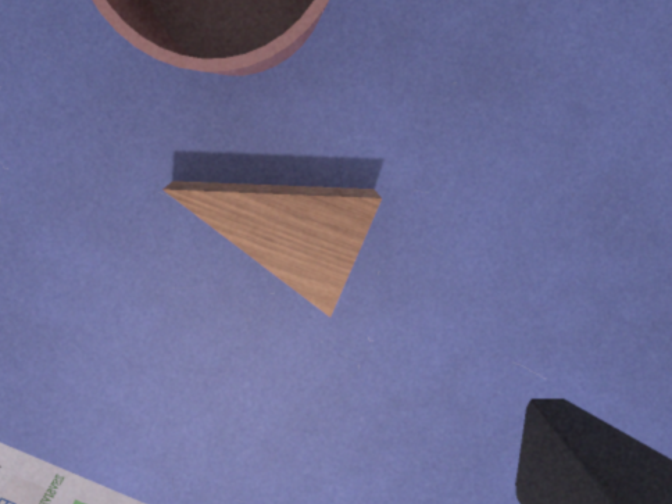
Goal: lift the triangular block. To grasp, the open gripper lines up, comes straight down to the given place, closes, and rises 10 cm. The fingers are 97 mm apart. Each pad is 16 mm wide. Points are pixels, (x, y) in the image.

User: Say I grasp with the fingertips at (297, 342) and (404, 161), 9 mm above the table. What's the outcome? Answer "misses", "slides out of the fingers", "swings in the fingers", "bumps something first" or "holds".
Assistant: holds
